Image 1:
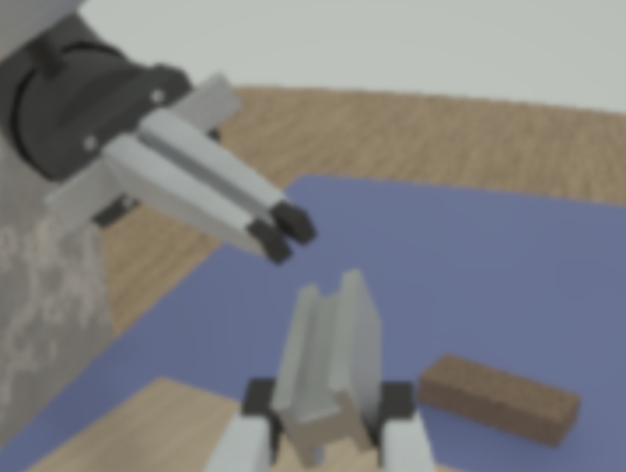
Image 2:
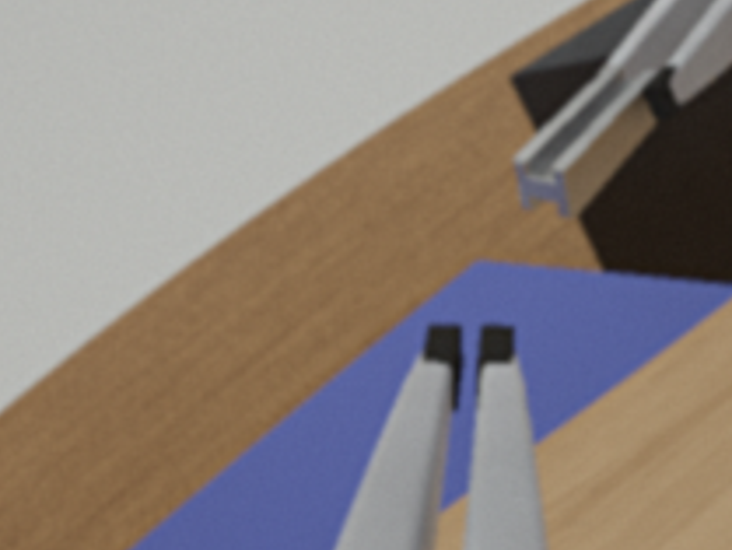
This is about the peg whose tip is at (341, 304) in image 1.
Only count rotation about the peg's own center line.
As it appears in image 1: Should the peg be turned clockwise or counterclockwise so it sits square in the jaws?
clockwise
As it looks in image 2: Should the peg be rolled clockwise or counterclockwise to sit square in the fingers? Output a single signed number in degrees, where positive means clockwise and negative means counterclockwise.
-22
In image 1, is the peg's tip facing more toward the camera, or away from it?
away
